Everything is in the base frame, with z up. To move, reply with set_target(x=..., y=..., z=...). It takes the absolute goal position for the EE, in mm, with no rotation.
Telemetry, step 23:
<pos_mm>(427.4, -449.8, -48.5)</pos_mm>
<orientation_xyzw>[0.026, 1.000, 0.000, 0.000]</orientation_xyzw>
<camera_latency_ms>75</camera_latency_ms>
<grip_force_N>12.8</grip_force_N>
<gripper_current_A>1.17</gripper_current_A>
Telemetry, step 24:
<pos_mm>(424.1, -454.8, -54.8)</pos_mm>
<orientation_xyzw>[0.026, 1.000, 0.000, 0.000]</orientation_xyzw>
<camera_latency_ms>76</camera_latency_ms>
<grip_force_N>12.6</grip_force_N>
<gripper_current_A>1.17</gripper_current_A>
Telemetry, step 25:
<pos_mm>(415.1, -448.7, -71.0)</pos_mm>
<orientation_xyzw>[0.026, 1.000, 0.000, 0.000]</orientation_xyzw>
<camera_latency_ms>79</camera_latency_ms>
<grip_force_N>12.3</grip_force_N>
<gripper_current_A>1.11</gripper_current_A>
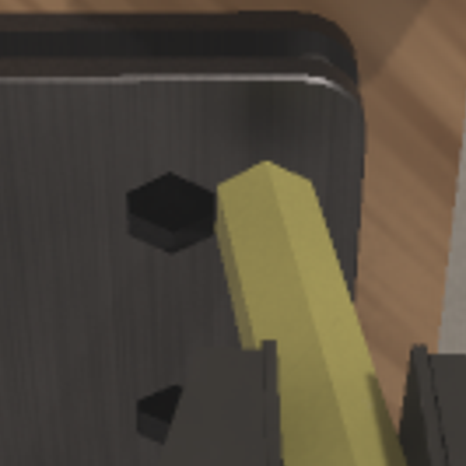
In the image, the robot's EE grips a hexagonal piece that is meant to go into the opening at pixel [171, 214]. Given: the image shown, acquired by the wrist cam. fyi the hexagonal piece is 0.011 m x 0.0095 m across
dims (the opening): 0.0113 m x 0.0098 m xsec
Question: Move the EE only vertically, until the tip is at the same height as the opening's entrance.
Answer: set_target(x=415.1, y=-448.7, z=-79.2)

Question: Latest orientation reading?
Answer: [0.026, 1.000, 0.000, 0.000]

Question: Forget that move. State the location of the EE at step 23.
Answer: (427.4, -449.8, -48.5)
